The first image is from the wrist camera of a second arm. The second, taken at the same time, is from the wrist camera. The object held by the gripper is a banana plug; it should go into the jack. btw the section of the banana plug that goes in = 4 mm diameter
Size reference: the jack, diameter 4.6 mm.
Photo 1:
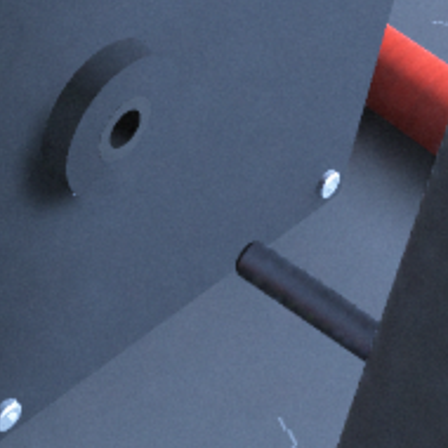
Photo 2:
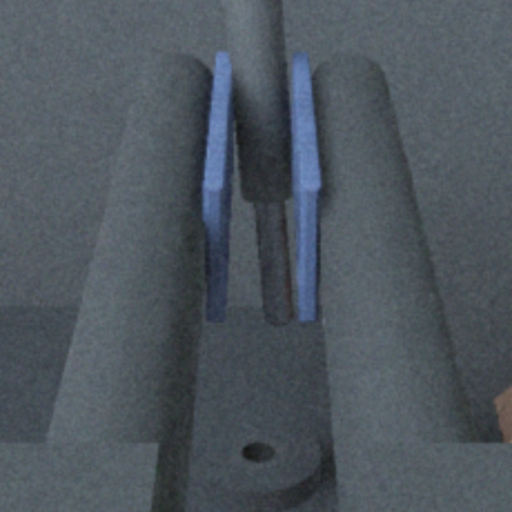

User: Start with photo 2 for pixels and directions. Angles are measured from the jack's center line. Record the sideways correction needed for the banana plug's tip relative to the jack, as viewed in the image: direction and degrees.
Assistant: Left, 5°

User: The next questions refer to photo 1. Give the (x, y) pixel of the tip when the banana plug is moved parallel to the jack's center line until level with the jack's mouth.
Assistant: [104, 154]

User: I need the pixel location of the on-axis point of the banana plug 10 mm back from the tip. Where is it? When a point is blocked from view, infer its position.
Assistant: [327, 310]

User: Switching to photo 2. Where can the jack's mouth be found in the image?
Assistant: [258, 452]

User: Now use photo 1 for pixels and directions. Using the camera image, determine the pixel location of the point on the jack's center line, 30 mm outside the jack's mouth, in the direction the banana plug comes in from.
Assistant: [352, 287]

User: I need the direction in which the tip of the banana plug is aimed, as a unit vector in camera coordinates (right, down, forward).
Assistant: [-0.76, -0.56, 0.33]

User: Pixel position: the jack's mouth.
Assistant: [124, 128]

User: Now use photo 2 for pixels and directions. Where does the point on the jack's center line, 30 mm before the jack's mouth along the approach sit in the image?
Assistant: [258, 254]

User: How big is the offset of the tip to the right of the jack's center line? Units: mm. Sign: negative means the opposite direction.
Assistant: +2.8

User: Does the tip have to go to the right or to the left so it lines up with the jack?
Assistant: Left

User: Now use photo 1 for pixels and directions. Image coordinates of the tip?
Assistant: [244, 254]

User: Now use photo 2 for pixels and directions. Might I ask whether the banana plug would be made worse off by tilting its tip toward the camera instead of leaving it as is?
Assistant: Yes

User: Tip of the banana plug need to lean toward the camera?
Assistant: No

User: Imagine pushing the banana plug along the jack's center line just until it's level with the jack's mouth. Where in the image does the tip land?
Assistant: [278, 443]

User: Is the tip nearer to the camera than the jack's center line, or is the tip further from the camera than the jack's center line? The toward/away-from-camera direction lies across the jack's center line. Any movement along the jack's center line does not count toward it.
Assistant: Further

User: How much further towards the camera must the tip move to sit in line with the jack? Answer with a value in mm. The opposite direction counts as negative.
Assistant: +2.0

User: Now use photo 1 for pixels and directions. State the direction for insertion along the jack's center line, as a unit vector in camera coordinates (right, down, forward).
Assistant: [-0.72, -0.56, 0.42]

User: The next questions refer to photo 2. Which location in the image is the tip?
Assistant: [279, 320]

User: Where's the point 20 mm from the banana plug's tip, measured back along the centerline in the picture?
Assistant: [267, 178]
